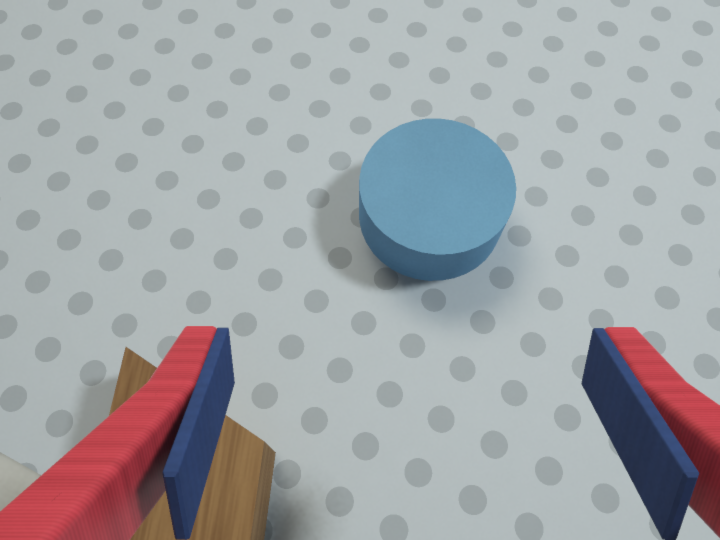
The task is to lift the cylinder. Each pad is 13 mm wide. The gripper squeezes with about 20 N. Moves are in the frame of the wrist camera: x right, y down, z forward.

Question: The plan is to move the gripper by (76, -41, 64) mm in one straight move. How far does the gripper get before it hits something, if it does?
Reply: All the way

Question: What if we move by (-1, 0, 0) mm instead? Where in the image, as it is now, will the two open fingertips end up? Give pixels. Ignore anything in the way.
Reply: (227, 355) and (580, 355)

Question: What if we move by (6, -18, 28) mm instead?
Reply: (282, 262) and (568, 262)
